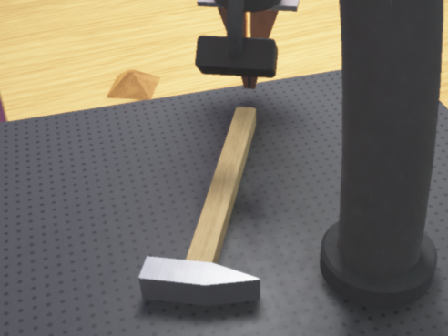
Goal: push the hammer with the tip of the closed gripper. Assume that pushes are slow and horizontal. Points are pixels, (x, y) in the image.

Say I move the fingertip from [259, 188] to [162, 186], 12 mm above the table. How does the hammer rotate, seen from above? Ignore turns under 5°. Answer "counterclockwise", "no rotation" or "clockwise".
counterclockwise
